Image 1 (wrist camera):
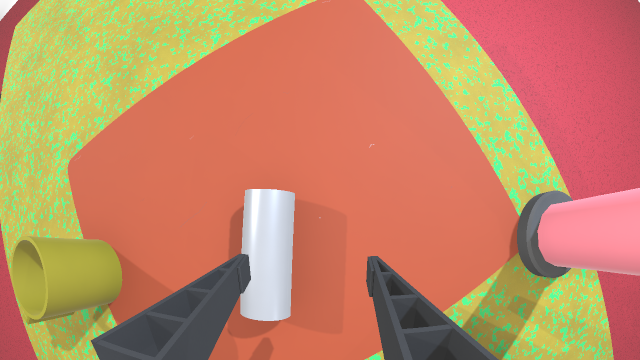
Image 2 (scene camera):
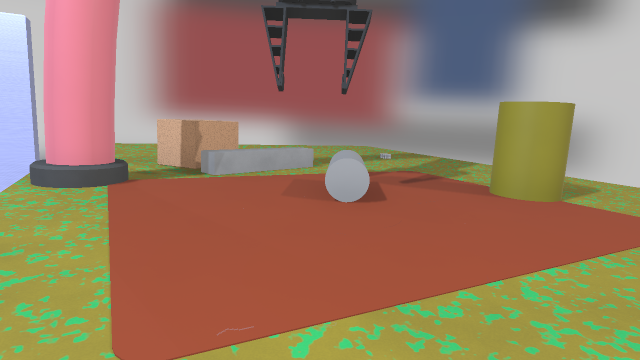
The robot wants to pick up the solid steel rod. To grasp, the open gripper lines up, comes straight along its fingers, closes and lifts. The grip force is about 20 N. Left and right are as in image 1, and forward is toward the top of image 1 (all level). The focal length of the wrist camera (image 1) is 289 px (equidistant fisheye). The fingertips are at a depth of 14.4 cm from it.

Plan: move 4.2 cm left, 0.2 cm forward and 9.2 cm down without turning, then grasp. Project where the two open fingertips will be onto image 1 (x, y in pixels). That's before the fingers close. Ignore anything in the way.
(233, 250) and (303, 253)

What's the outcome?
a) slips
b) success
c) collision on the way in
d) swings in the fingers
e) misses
b

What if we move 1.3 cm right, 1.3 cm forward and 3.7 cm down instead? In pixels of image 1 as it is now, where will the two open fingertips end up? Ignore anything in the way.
(285, 241) and (380, 241)

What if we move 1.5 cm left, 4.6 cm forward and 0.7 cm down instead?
(229, 183) and (336, 183)

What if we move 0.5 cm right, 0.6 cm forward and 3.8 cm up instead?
(236, 263) and (391, 266)

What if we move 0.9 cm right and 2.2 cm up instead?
(254, 272) and (391, 274)
